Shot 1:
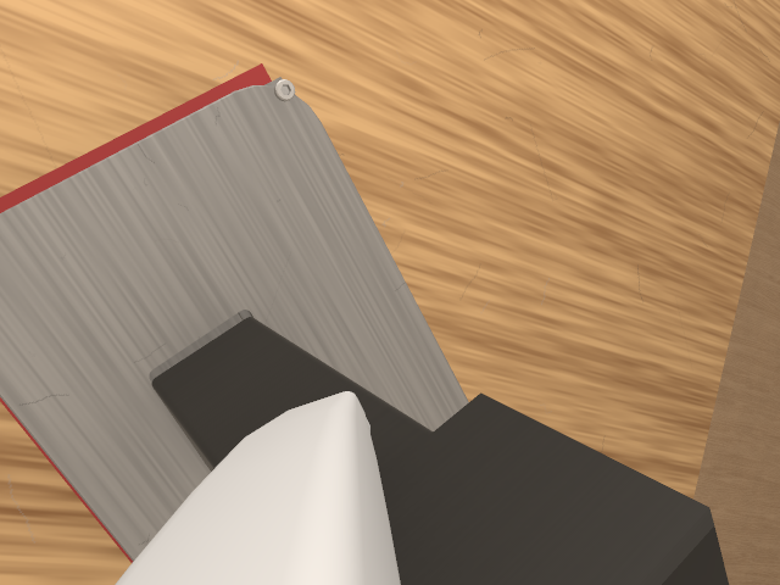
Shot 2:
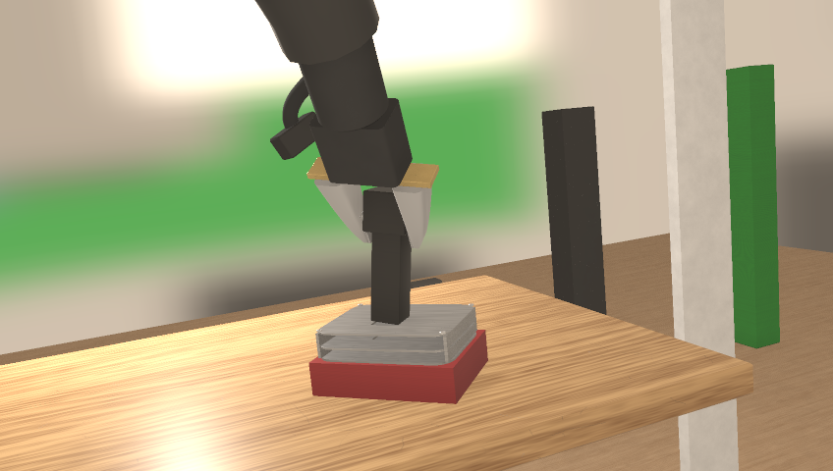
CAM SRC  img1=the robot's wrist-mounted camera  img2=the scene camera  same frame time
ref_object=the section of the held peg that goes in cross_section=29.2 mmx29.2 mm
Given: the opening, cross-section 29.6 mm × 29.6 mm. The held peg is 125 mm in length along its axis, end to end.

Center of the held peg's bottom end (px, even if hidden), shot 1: (229, 391)
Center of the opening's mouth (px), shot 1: (229, 385)
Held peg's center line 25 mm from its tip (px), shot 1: (266, 426)
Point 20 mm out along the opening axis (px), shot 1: (252, 402)
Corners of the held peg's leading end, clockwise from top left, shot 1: (153, 381), (249, 318), (296, 399), (209, 463)
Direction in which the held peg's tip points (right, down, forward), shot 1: [-0.53, -0.20, 0.83]
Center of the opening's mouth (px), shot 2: (390, 320)
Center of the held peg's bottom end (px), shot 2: (390, 318)
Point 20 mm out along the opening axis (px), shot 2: (388, 300)
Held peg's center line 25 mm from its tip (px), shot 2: (390, 293)
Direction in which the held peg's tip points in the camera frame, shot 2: [-0.03, 0.98, 0.20]
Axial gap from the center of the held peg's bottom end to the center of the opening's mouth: 2 mm
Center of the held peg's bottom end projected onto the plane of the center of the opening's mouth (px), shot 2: (390, 320)
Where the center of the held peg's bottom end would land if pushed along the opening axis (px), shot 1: (227, 389)
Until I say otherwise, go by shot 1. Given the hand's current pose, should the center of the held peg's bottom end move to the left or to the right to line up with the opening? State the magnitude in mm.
Right, 1 mm
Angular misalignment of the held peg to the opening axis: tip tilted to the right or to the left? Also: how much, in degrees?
Left, 3.3°
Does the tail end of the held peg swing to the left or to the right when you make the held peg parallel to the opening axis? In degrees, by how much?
Left, 3.3°
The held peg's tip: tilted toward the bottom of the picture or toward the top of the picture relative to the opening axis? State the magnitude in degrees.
Up, 7.1°
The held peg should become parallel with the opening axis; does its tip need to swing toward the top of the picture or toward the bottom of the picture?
Down
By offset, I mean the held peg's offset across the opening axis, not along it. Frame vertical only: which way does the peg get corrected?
Toward the top
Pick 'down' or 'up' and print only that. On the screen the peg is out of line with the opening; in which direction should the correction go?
up
